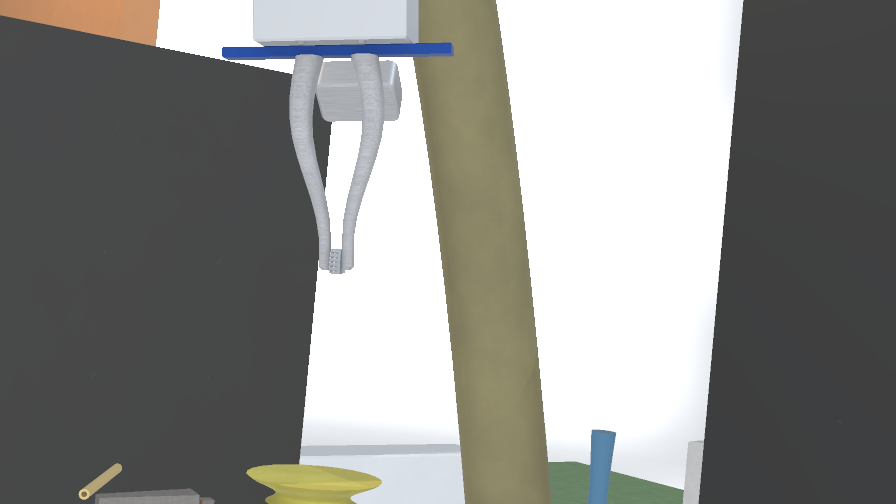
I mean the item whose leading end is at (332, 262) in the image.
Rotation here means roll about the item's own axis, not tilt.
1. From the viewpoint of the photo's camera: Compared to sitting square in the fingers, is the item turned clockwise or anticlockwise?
Clockwise
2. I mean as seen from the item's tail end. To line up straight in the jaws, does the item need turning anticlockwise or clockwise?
Clockwise
